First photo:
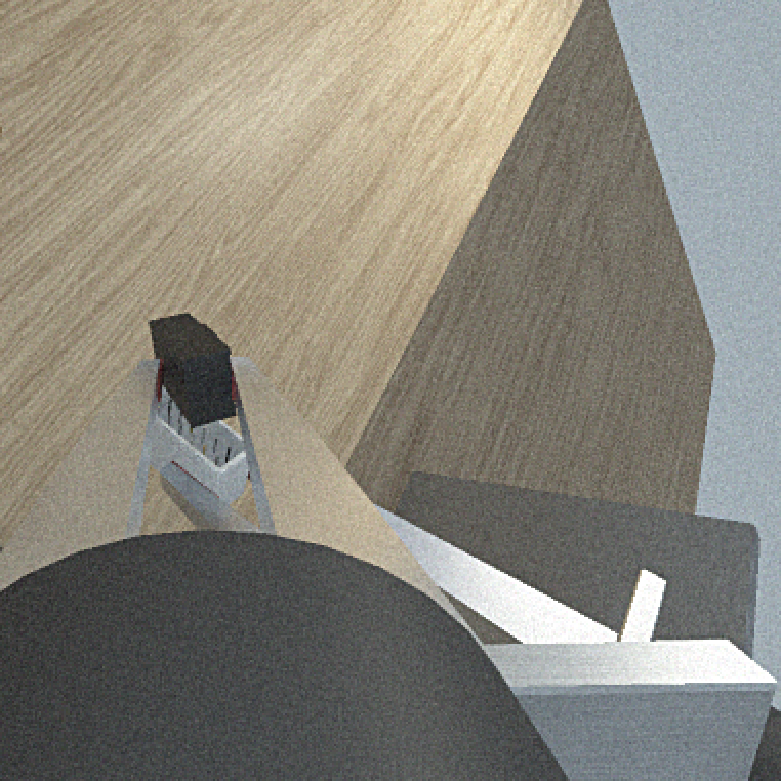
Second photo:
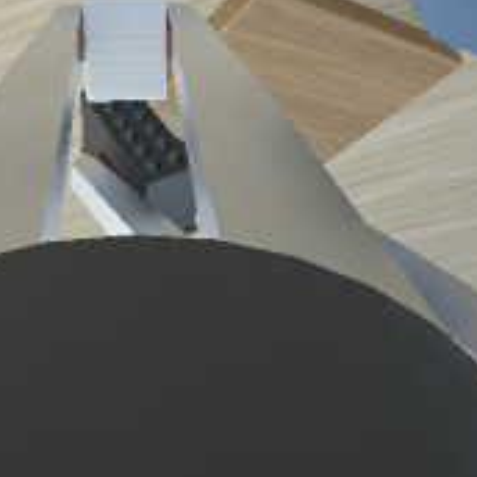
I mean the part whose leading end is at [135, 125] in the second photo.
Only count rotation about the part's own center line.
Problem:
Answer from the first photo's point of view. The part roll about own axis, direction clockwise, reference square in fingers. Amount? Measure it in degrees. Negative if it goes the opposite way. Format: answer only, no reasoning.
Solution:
-18
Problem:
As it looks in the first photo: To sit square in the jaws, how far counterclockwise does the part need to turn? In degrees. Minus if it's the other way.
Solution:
-18
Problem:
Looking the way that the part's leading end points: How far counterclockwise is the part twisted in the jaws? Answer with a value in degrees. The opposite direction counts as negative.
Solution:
18
